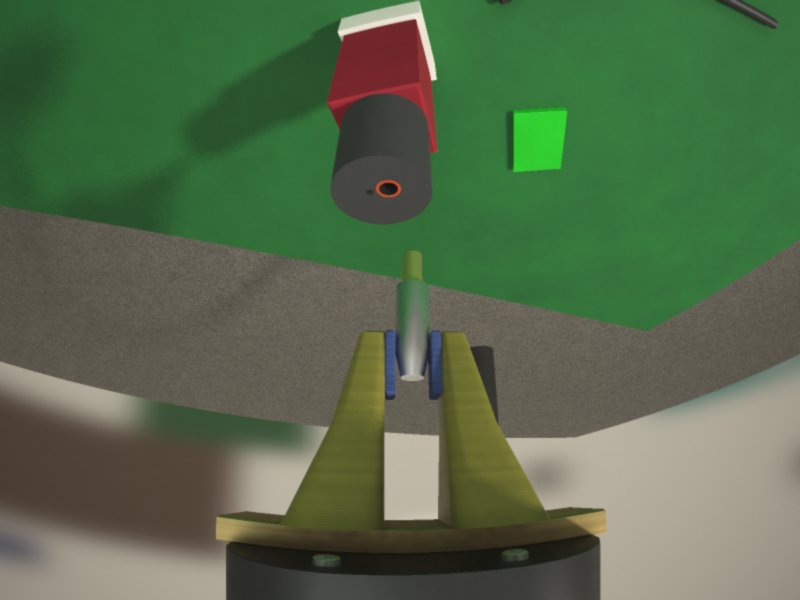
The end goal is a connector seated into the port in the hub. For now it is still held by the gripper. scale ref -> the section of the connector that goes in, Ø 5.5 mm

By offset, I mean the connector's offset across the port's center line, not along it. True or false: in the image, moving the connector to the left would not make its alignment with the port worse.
True
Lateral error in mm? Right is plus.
7.1 mm
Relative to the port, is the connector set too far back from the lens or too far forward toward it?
Too far back from the lens, 4.6 mm.
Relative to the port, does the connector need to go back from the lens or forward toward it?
Forward toward the lens, 4.6 mm.
